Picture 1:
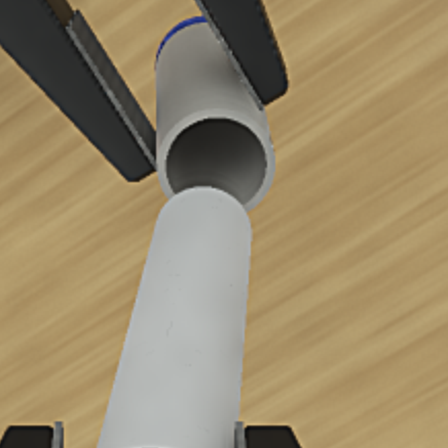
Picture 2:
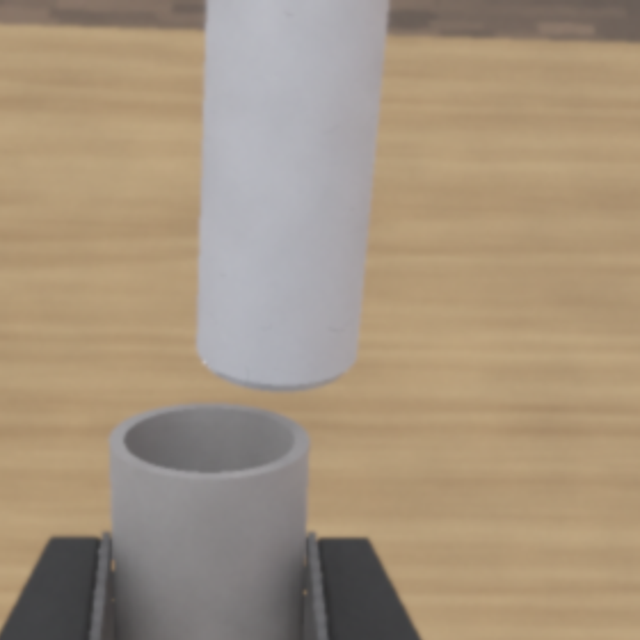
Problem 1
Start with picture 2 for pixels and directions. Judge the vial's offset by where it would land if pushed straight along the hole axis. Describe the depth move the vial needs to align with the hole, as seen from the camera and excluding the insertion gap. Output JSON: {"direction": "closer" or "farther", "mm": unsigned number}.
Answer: {"direction": "closer", "mm": 5.9}
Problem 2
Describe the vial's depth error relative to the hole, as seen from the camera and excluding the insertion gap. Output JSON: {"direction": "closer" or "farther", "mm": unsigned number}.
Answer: {"direction": "farther", "mm": 5.9}
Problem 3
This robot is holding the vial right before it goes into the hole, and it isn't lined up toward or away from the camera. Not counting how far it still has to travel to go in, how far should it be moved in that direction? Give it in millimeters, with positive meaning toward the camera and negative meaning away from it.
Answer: +5.9 mm
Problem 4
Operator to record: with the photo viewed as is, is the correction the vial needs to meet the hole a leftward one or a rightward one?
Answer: Leftward
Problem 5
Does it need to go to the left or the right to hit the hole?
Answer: left
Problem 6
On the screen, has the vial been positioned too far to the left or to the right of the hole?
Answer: It has been positioned too far to the right.
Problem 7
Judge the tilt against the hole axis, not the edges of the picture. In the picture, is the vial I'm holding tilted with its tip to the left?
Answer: Yes
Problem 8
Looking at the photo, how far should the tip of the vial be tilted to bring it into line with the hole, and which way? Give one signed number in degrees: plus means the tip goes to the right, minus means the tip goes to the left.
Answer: 2°
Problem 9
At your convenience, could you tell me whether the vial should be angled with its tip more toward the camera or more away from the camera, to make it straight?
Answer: Toward
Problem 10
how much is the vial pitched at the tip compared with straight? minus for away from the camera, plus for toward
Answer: -7°
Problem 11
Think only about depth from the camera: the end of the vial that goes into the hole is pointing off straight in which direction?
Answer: Away from the camera
